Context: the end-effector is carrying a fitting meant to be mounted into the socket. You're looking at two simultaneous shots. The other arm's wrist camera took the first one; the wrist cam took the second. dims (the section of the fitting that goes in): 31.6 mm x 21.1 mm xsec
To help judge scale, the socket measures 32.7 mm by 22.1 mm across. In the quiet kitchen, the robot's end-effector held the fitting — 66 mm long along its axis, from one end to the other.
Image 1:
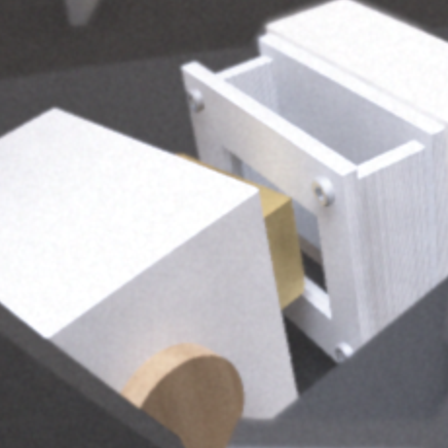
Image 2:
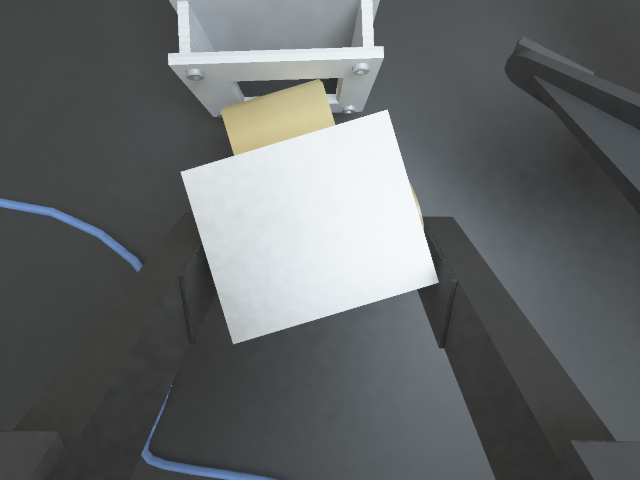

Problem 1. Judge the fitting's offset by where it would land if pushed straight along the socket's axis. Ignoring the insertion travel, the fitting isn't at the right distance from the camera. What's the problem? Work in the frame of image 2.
It's too close to the camera.
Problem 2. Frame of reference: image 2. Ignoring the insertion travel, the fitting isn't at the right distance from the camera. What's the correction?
Move it farther from the camera.
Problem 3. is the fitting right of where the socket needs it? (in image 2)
no
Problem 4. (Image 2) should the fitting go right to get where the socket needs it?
yes
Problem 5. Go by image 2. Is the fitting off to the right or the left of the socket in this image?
The left
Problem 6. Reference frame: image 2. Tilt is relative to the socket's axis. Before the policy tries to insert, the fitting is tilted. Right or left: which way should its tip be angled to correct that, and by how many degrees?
Right, 14 degrees
